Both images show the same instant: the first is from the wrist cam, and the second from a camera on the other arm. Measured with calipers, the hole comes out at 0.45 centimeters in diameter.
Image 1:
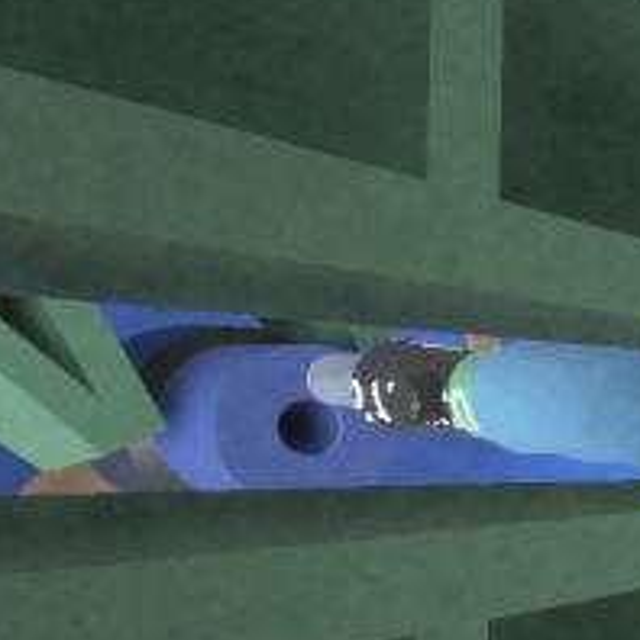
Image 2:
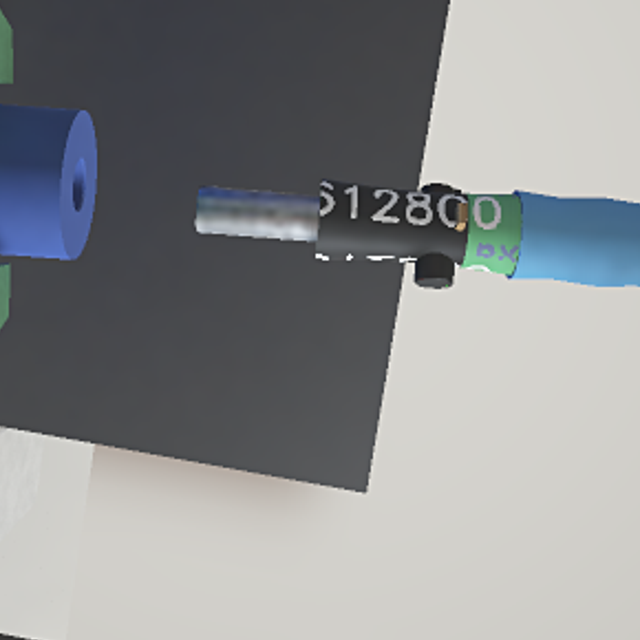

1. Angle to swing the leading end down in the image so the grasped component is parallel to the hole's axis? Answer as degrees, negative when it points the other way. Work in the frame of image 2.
1

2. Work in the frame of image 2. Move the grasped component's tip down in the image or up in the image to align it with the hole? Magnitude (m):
Up, 0.0013 m

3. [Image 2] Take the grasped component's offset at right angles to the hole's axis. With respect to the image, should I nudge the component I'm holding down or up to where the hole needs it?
up

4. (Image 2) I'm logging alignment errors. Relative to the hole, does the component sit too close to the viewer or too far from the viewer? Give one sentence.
It sits too close to the viewer.

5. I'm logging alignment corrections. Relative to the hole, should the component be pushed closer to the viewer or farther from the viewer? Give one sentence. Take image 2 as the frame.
It should be pushed farther from the viewer.
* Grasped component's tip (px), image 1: [334, 378]
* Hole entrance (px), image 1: [310, 426]
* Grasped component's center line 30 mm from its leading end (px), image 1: [561, 399]
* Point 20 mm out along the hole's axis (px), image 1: [440, 437]
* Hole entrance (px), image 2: [79, 185]
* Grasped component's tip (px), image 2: [198, 208]
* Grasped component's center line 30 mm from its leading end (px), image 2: [555, 238]
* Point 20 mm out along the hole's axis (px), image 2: [303, 201]
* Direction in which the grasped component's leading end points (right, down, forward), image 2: [-1.00, -0.08, 0.01]
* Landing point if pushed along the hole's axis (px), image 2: [64, 199]
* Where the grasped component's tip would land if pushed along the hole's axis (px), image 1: [264, 375]

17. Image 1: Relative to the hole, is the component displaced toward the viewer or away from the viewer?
Toward the viewer
